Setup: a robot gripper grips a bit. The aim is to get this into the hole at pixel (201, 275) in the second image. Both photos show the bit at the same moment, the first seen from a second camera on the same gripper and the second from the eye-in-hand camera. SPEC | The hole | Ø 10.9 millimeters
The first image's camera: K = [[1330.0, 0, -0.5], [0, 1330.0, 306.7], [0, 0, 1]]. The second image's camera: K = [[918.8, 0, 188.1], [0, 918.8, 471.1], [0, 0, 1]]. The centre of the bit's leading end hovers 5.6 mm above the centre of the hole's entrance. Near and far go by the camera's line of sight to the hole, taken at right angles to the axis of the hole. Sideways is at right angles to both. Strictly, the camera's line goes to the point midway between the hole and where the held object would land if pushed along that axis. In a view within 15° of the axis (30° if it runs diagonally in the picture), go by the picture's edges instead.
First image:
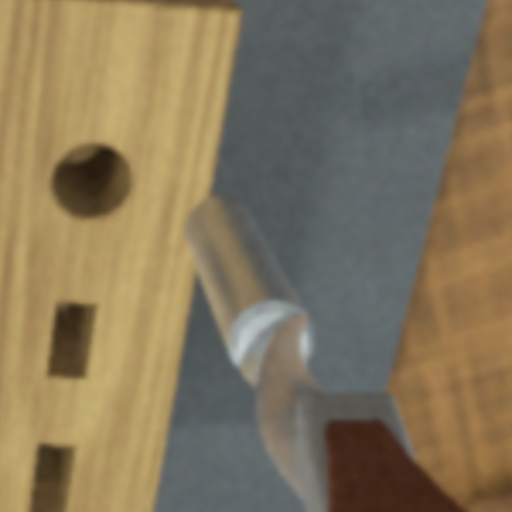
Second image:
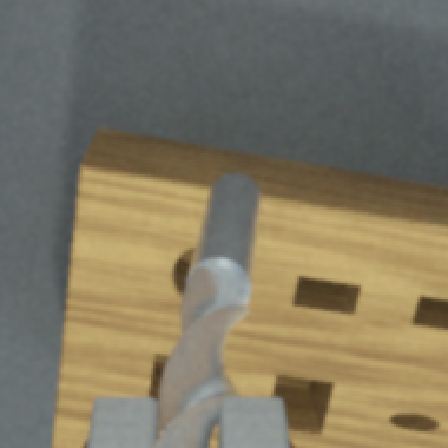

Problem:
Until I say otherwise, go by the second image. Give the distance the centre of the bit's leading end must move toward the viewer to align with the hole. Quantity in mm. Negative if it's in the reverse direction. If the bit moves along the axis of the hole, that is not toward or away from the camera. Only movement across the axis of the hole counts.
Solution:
-15.2
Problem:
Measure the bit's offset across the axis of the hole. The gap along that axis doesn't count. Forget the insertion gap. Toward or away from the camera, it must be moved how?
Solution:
Away from the camera
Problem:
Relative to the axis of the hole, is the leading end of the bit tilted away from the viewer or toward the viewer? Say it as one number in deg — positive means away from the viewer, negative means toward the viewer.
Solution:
-4
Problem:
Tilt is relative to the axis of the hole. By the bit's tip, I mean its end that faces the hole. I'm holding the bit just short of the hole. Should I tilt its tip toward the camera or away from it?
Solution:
Away from the camera.
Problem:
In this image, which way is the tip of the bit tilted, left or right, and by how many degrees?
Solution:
Right, 6 degrees
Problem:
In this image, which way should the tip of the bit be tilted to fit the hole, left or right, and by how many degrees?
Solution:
Left, 6 degrees
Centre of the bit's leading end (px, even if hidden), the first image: [217, 226]
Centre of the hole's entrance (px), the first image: [93, 182]
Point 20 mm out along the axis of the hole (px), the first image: [114, 241]
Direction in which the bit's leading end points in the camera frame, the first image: [0.01, -0.36, 0.93]
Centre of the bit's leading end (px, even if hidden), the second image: [234, 197]
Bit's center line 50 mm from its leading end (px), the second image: [212, 318]
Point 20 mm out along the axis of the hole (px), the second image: [202, 312]
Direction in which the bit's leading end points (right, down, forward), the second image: [0.10, -0.56, 0.82]
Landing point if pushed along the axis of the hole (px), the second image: [233, 190]
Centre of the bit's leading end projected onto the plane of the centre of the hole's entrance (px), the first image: [208, 211]
